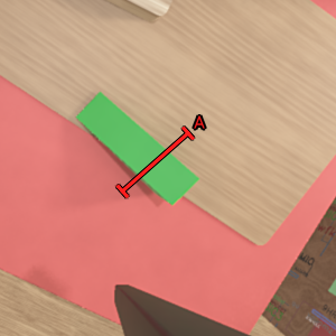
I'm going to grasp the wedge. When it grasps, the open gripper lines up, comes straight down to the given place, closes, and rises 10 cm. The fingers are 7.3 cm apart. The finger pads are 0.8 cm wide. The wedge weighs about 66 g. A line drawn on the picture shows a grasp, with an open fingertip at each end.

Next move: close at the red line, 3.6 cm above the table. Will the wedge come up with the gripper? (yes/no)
no
